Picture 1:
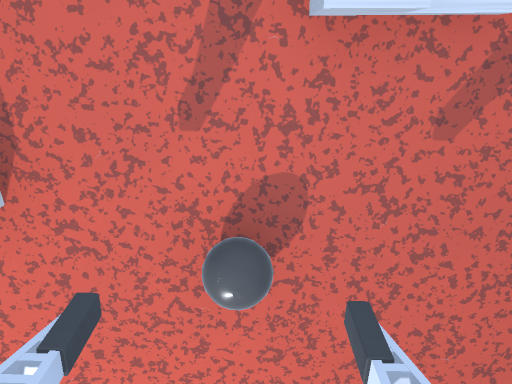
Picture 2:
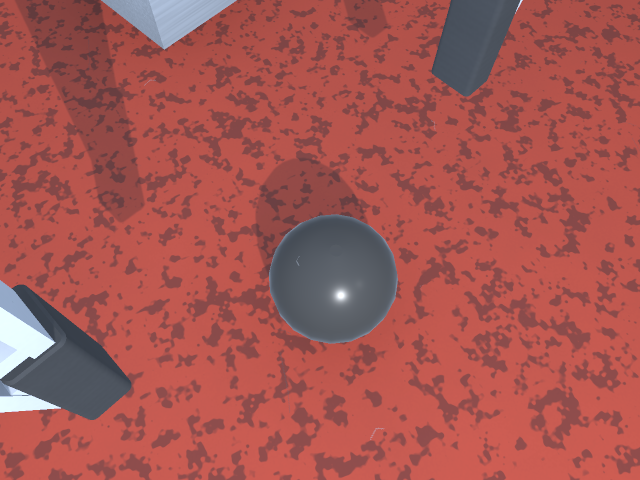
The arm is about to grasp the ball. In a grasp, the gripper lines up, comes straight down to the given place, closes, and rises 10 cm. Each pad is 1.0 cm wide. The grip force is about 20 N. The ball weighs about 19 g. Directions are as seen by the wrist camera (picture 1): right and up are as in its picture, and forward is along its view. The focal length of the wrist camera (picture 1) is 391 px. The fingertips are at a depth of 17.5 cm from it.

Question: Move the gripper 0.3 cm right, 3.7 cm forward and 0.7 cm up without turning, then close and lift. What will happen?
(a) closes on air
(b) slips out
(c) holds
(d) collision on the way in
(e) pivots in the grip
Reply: c

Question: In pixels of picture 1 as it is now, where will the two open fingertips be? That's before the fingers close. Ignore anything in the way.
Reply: (134, 271) and (334, 277)
